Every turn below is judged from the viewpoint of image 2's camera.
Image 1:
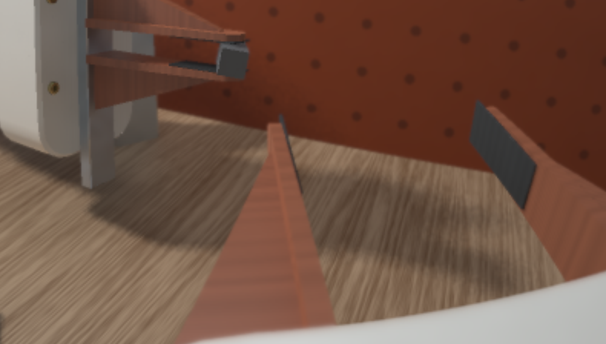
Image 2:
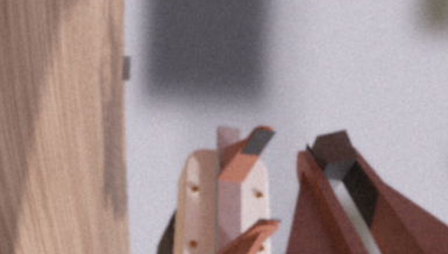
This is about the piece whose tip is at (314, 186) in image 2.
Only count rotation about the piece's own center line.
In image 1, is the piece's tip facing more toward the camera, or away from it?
toward

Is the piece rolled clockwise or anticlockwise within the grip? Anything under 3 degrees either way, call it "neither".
anticlockwise

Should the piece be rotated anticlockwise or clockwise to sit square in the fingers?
clockwise
